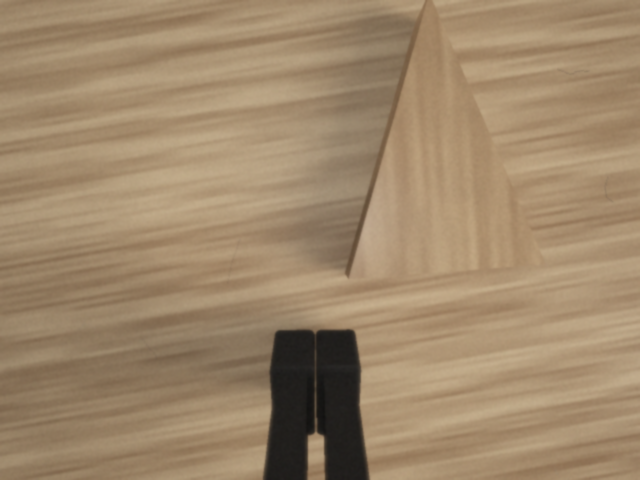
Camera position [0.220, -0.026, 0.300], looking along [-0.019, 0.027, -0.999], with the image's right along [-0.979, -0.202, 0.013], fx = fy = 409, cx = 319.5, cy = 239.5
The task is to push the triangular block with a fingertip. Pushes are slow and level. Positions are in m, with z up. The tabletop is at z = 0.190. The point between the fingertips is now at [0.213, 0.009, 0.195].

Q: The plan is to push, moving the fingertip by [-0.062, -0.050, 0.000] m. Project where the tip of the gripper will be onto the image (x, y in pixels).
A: [588, 222]

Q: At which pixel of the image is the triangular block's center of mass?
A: [433, 183]

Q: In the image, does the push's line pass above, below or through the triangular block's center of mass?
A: Below it

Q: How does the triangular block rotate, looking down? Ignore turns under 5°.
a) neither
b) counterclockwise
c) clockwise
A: b

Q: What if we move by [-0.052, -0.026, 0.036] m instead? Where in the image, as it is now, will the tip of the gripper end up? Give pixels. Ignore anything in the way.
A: [639, 343]

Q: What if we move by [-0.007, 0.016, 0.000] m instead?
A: [328, 426]
